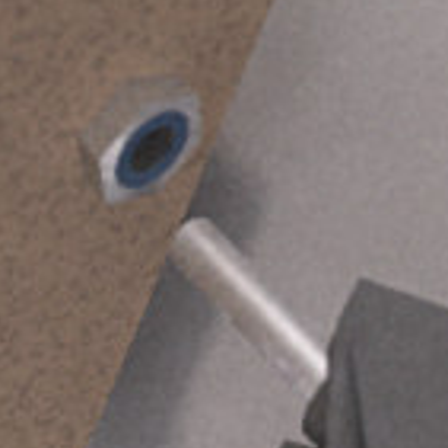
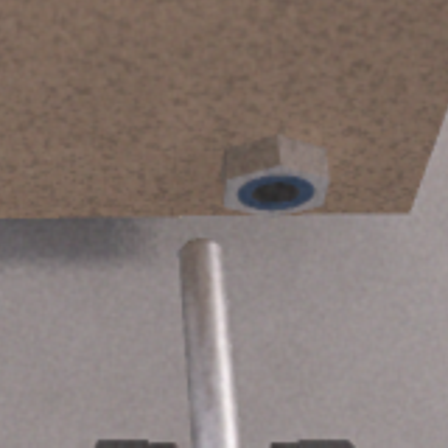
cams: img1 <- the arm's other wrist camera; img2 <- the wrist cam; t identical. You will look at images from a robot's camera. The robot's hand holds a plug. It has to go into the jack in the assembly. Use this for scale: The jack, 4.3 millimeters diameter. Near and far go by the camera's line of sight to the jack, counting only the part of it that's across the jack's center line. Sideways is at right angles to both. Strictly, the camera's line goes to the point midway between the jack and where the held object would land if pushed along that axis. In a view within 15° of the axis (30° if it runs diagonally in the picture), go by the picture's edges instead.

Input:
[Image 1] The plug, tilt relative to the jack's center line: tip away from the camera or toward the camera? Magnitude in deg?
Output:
Away, 2 deg
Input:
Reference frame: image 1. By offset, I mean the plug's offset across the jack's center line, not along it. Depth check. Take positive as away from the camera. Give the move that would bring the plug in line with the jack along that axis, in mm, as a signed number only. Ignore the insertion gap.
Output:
-7
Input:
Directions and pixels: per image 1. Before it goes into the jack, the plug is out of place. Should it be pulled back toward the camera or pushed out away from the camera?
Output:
Pulled back
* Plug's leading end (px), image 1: [185, 235]
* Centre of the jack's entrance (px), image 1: [152, 149]
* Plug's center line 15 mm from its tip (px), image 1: [312, 365]
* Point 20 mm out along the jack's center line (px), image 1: [330, 327]
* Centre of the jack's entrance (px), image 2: [275, 192]
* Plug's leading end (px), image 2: [199, 245]
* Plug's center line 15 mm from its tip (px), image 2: [214, 424]
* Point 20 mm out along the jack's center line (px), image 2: [300, 438]
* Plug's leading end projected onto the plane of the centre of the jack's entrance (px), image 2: [198, 215]
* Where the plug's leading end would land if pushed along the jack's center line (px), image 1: [163, 212]
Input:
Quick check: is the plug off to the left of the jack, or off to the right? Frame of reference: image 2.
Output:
It's off to the left.
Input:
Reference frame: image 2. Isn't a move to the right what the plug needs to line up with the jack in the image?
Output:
Yes
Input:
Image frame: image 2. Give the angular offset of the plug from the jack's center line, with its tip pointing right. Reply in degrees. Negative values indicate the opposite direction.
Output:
-1
